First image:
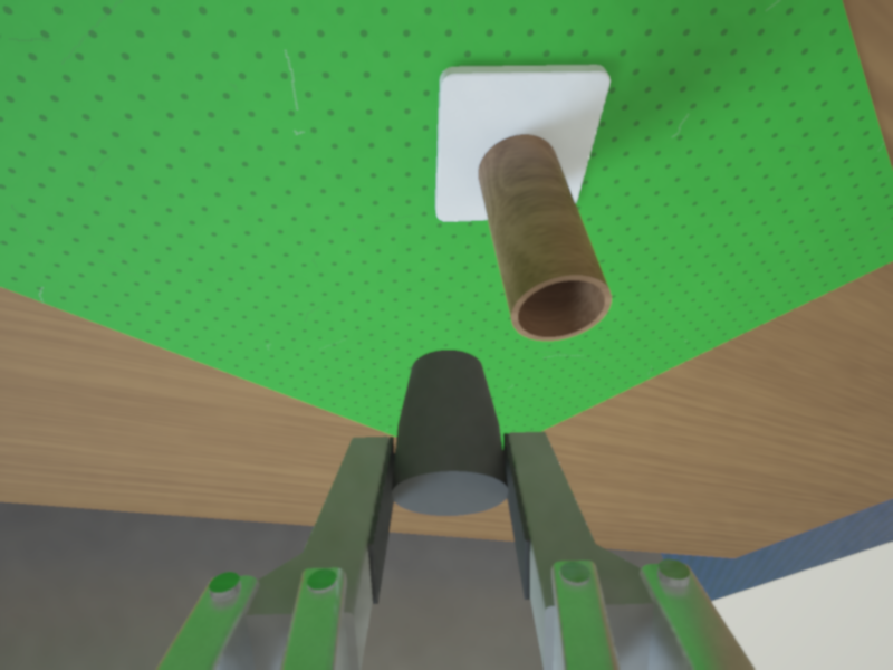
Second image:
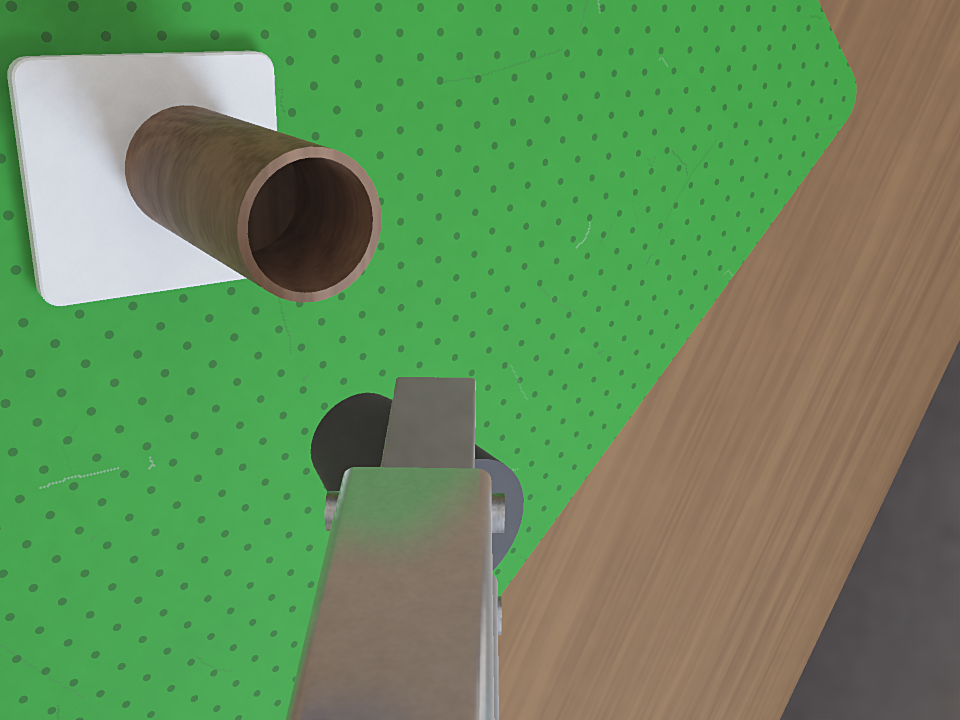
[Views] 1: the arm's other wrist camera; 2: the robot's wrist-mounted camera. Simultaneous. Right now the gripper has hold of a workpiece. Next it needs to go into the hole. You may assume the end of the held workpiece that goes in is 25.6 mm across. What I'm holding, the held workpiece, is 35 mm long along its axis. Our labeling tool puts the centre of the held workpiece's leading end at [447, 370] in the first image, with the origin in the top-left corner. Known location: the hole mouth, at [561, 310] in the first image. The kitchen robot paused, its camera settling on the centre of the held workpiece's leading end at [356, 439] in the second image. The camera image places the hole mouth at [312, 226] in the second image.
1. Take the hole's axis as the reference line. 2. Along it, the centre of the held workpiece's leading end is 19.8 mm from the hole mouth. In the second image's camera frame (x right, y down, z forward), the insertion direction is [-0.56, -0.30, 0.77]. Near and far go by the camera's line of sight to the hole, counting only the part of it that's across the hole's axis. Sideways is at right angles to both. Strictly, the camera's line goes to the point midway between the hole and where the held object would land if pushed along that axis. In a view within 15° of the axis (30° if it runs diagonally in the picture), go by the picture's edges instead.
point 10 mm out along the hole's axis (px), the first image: [569, 336]
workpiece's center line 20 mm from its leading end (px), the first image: [448, 437]
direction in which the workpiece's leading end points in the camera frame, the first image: [-0.02, -0.79, 0.61]
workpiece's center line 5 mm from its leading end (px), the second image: [369, 451]
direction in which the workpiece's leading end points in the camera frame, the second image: [-0.57, -0.39, 0.73]
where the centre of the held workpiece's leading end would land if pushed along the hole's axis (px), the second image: [311, 404]
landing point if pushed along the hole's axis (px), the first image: [439, 313]
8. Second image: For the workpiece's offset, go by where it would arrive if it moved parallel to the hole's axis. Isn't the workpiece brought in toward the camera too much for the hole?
No
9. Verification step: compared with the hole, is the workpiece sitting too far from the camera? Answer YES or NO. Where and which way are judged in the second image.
YES
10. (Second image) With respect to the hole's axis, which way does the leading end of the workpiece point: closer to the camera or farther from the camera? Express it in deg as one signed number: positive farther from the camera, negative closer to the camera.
-4
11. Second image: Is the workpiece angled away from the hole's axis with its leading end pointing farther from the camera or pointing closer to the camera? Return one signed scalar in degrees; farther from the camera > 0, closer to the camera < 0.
-4
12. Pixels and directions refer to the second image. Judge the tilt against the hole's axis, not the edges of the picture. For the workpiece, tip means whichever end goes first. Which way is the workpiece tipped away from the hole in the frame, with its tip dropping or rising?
rising
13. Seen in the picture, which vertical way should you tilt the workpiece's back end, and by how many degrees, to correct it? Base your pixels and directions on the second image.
Up, 4°
